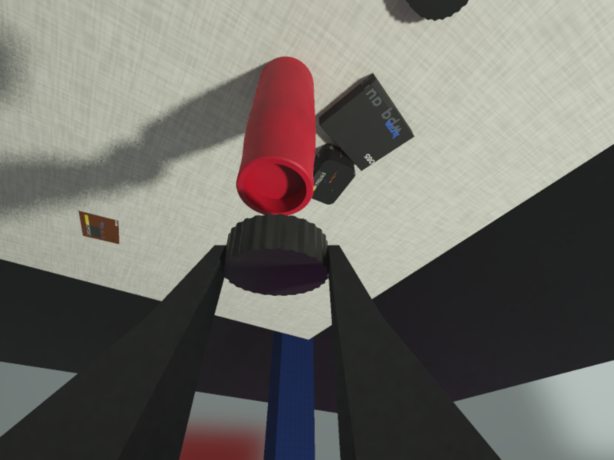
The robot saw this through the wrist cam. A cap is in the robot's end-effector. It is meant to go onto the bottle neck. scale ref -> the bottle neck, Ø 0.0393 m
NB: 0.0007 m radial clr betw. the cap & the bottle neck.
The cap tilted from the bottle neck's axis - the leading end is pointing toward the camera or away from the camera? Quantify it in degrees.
8 degrees toward

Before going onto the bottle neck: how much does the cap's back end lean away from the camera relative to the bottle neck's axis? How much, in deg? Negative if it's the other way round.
8

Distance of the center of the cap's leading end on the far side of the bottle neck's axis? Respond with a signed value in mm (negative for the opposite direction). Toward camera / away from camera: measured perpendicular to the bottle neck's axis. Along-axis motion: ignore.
4

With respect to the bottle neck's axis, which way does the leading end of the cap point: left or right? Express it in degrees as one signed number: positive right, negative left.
-1

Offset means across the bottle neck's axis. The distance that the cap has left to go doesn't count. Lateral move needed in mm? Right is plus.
-4 mm

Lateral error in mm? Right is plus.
4 mm

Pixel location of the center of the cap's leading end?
(278, 243)

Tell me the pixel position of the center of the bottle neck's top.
(275, 190)

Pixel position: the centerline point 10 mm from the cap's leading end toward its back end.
(276, 263)

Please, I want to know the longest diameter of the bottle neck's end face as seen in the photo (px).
75

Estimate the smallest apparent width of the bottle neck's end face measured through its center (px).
57

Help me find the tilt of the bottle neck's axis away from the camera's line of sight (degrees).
40

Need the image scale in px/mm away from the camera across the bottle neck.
1.5

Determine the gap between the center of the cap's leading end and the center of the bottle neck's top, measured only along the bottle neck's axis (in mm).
32

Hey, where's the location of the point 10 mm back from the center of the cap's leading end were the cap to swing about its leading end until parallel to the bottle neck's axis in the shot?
(276, 261)

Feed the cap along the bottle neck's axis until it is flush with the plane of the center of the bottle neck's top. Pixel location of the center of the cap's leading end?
(282, 197)
